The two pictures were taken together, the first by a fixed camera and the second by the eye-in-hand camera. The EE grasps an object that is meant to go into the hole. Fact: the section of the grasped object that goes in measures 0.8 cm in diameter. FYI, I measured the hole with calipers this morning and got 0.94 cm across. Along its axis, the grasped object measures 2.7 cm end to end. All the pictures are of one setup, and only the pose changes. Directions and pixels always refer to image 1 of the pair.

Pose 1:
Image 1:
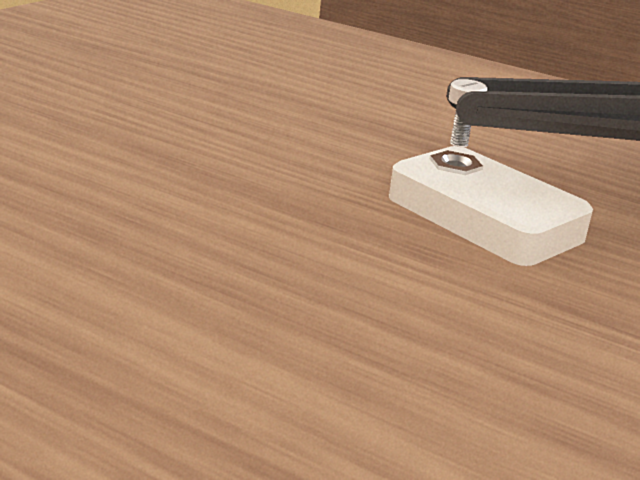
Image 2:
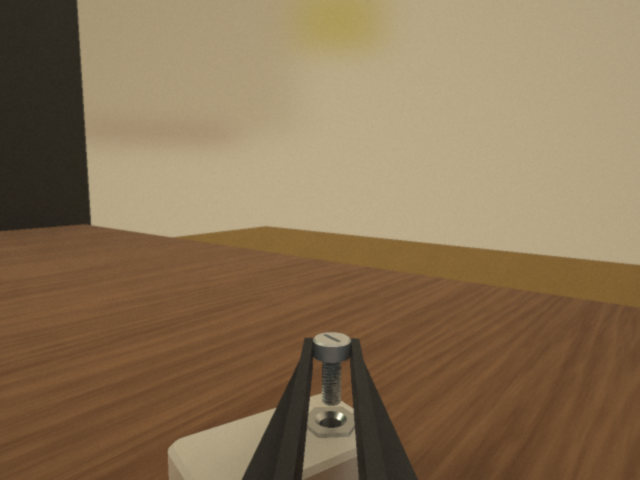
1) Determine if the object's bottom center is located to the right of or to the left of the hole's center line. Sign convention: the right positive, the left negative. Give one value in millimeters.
-0.1
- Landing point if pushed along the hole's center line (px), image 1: (456, 160)
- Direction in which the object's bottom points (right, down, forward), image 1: [-0.09, 0.89, 0.46]

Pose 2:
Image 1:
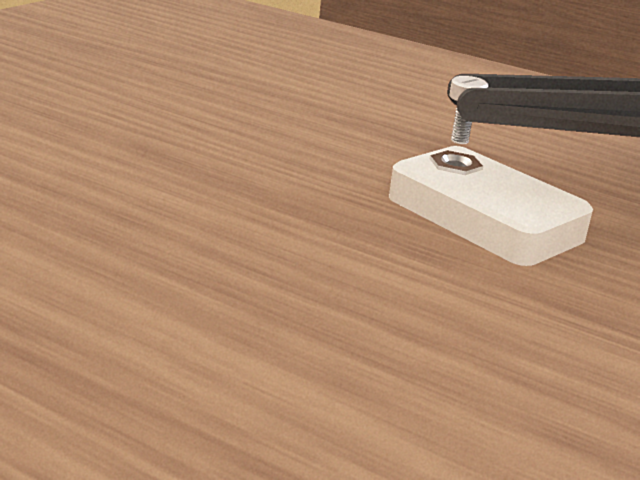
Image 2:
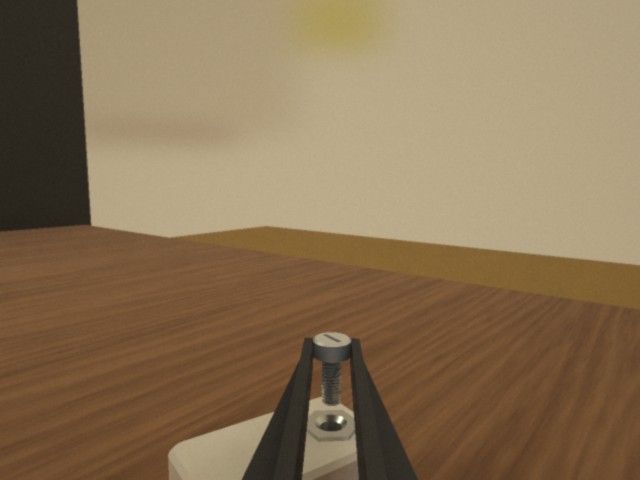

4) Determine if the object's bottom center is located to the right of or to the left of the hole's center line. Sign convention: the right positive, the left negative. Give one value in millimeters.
0.0
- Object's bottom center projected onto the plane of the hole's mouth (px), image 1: (456, 160)
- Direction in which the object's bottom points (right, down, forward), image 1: [-0.09, 0.89, 0.45]

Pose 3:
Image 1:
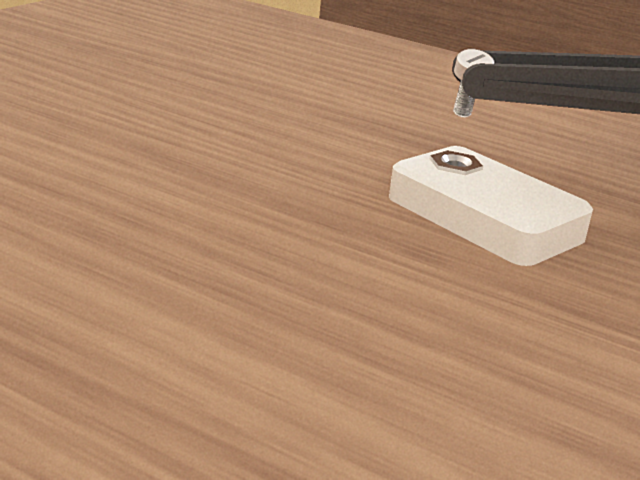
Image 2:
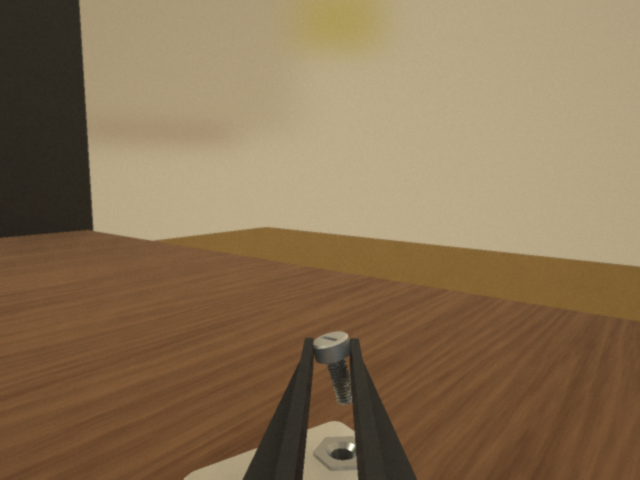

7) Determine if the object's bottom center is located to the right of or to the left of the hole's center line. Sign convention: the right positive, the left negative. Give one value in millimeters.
-1.1
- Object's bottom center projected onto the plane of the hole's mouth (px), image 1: (454, 158)
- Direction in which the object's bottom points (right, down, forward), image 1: [-0.11, 0.72, 0.68]

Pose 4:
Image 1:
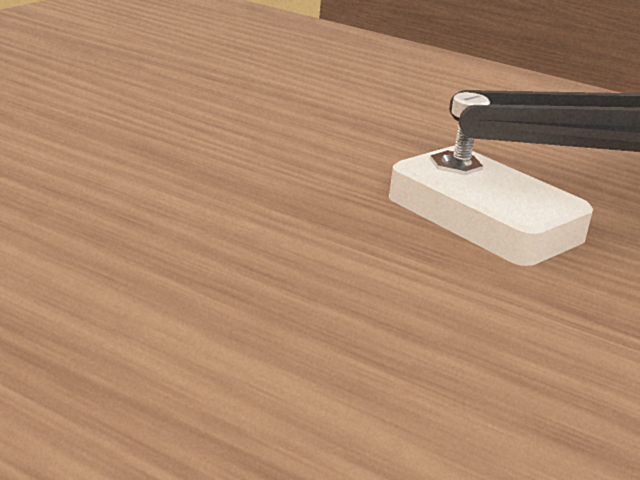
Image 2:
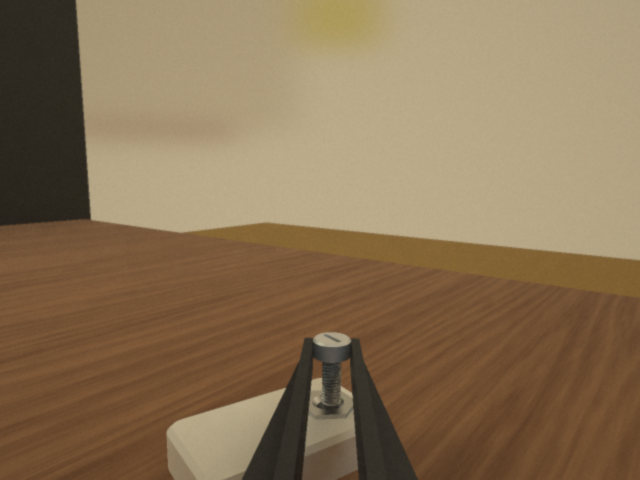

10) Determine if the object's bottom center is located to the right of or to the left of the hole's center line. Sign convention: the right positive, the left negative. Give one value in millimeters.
2.1
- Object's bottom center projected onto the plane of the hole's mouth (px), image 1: (461, 159)
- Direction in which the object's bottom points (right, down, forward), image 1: [-0.09, 0.89, 0.45]

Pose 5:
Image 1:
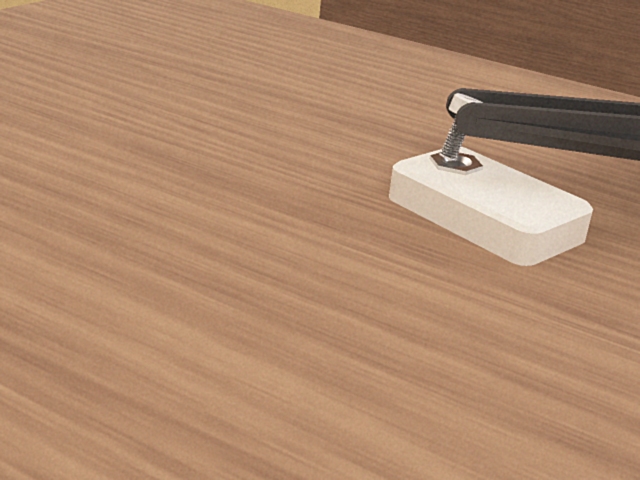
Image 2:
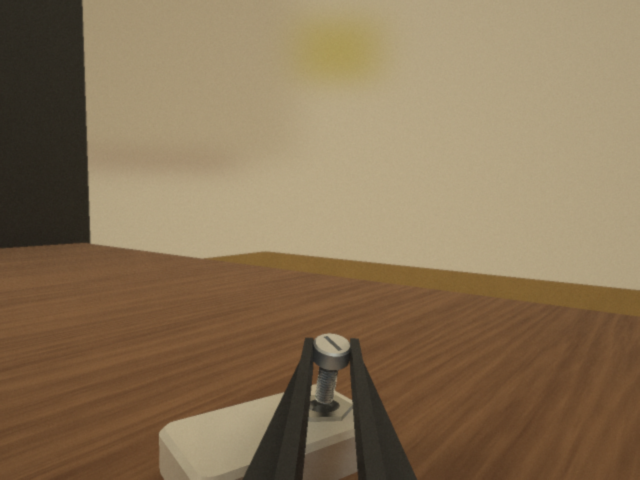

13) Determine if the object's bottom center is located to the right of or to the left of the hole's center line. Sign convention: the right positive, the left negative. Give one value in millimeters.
-4.1
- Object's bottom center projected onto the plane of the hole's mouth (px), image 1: (447, 159)
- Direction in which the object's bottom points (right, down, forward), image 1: [-0.35, 0.89, 0.29]

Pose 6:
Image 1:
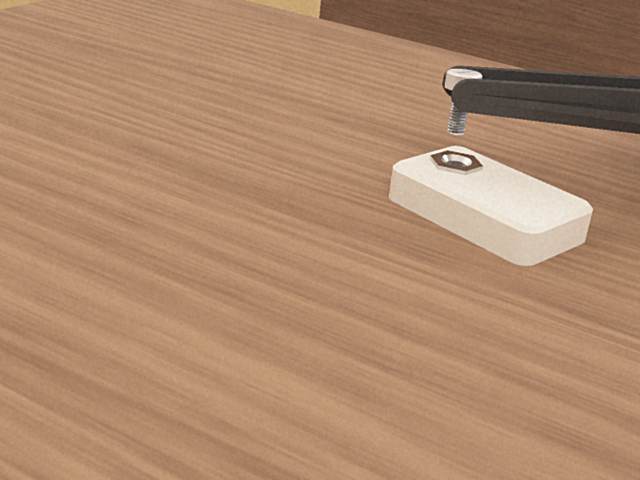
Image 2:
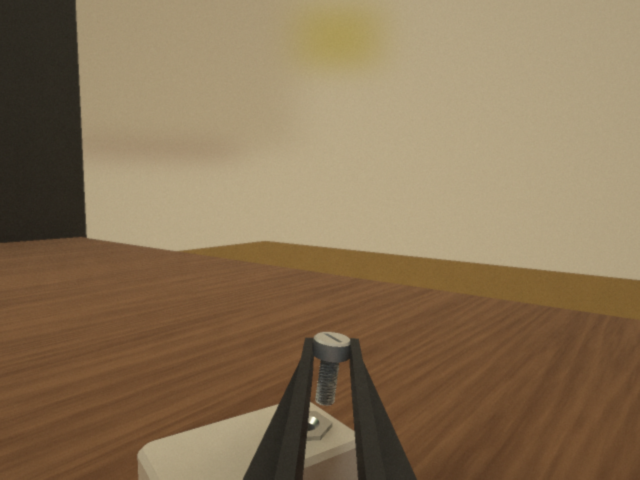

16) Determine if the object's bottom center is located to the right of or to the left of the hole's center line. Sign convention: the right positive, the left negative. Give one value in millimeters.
-2.4
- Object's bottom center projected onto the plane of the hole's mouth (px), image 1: (452, 152)
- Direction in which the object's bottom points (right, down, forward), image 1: [-0.09, 0.93, 0.35]
